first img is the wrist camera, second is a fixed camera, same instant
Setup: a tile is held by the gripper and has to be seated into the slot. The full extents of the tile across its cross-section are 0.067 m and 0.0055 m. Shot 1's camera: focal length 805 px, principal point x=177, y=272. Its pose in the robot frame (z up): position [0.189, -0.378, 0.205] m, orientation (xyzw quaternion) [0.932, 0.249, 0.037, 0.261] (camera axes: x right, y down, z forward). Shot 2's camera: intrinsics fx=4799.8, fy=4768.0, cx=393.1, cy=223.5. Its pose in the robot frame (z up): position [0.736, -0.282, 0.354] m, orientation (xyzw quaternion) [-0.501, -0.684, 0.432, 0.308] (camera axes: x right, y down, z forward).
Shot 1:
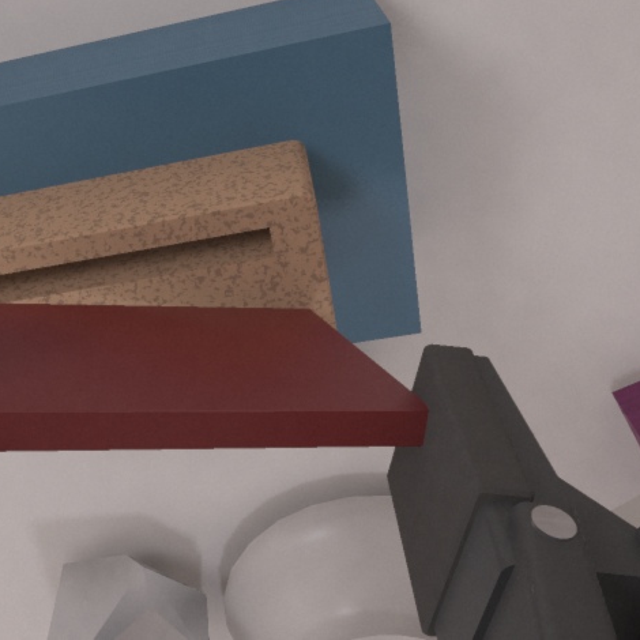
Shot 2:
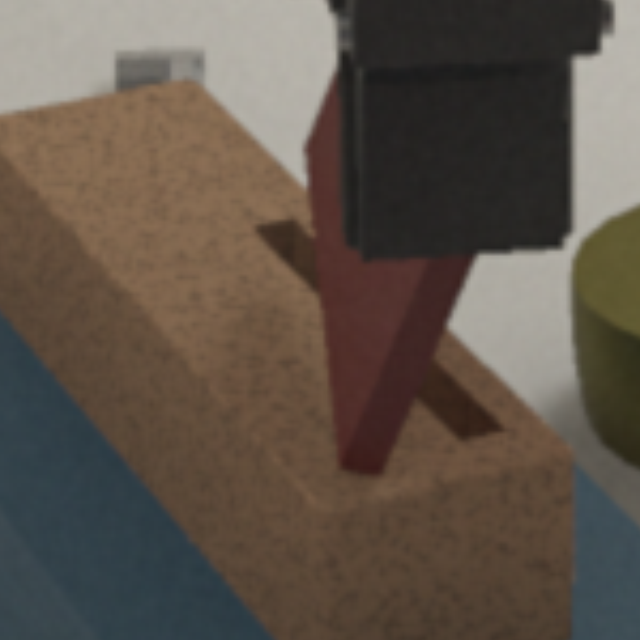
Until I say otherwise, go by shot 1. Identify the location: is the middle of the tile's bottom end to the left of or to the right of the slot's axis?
right
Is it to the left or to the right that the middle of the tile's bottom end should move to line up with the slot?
left
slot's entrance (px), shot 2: x=373, y=324
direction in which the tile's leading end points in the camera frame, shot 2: [-0.32, 0.77, 0.55]
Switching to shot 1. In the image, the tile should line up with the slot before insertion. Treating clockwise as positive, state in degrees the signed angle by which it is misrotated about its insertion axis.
+18°
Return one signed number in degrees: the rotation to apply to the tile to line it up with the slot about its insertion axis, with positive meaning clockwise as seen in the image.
-18
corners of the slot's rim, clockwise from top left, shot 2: x=250, y=227, x=294, y=218, x=507, y=430, x=459, y=441
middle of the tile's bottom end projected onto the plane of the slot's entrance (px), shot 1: x=145, y=298
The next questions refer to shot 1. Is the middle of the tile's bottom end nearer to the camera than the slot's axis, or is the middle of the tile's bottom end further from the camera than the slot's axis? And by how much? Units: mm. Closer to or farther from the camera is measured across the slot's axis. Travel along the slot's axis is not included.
3.8 mm further
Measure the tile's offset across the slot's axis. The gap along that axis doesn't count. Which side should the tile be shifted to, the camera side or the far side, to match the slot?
The camera side, 3.8 mm.
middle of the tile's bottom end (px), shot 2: x=340, y=306
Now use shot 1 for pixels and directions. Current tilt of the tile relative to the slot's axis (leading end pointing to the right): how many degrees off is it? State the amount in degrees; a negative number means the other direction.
-9
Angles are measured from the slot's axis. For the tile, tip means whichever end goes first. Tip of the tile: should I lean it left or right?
Right.
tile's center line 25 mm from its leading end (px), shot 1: x=160, y=361
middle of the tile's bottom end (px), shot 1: x=141, y=319
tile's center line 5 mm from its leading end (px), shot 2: x=352, y=277
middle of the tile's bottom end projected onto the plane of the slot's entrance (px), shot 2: x=341, y=358
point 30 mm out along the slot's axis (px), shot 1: x=75, y=363
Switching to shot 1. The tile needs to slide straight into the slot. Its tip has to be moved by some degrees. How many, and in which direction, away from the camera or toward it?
20 degrees, toward the camera.
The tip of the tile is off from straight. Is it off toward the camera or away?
away
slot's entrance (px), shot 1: x=101, y=271
